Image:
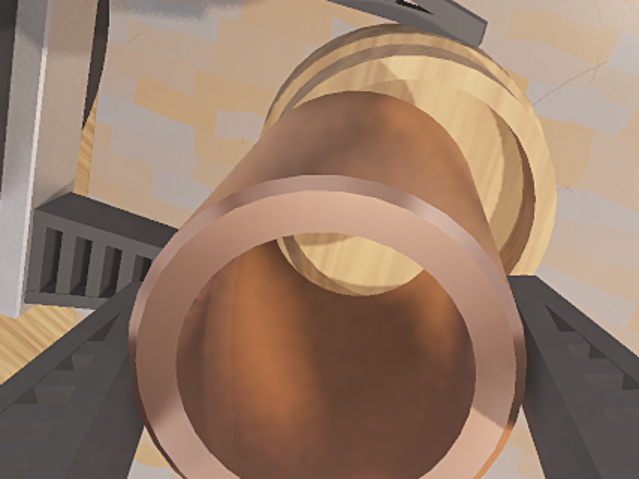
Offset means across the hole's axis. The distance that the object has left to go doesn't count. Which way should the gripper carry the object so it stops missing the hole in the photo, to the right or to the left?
It should carry it to the right.
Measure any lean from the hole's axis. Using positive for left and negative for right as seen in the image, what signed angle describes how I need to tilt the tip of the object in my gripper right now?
3.2°
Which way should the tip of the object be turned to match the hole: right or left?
Left
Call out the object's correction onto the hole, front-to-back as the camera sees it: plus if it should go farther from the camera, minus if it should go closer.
+3 mm
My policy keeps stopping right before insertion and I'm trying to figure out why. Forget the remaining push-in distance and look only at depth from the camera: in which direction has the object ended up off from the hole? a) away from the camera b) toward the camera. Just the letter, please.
b
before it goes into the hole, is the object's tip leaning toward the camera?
no
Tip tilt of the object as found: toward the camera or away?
As found, the tip is tilted 5.0° away from the camera.
